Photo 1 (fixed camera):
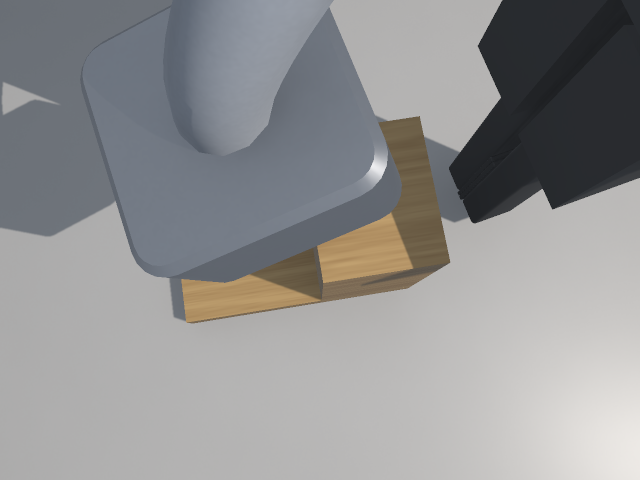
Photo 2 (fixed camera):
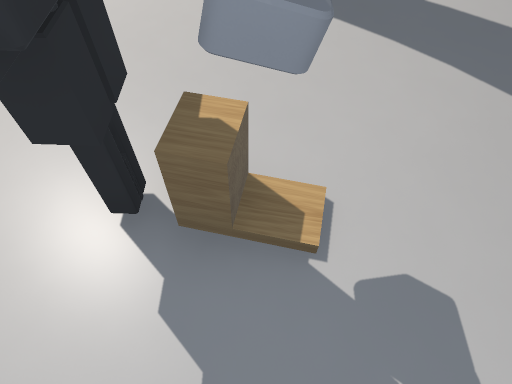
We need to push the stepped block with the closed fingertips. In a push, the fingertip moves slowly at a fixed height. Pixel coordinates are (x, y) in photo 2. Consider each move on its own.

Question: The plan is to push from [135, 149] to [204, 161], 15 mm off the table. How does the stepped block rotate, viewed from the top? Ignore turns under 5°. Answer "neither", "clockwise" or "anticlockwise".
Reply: clockwise

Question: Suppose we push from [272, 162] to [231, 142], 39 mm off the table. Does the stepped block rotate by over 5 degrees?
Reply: Yes.
